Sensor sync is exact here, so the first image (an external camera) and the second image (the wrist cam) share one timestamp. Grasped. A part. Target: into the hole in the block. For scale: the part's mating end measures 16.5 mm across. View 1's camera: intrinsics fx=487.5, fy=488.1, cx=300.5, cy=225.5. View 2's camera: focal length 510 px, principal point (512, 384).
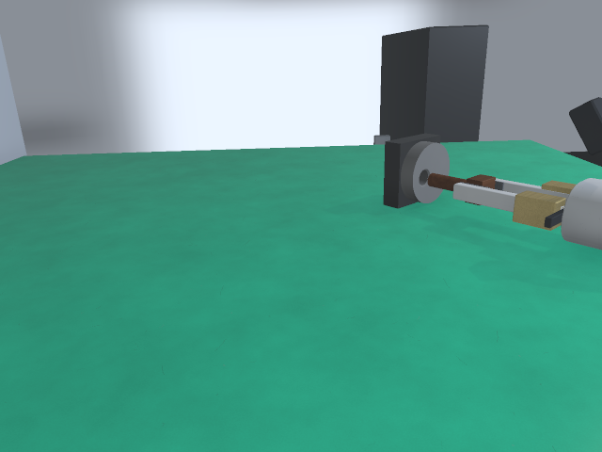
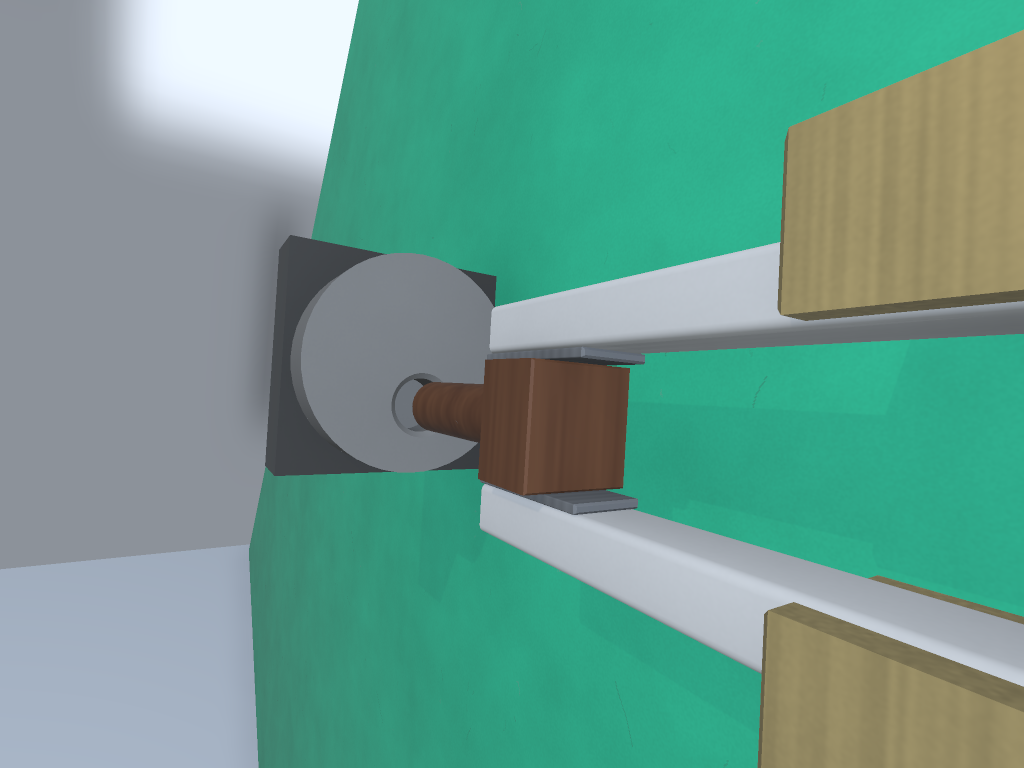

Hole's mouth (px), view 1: (424, 178)
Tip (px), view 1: (431, 179)
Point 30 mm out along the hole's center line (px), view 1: (445, 182)
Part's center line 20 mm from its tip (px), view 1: (445, 182)
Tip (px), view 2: (435, 406)
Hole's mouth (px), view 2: (422, 405)
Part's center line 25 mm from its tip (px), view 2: (470, 411)
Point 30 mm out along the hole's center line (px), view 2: (461, 409)
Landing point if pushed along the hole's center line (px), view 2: (423, 405)
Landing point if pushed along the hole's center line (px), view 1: (424, 178)
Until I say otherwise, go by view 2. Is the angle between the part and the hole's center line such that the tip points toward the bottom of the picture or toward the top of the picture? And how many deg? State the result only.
0.6° up
